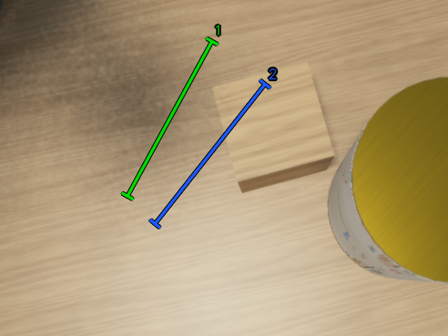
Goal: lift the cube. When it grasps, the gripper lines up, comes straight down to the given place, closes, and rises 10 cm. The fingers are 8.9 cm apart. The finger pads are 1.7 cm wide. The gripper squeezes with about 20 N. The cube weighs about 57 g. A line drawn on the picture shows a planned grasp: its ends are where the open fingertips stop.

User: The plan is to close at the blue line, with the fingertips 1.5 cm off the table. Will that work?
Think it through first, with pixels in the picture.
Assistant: Open fingertips: [155, 223] and [265, 84]
Way in: a finger hits the cube at [281, 76].
Answer: No.
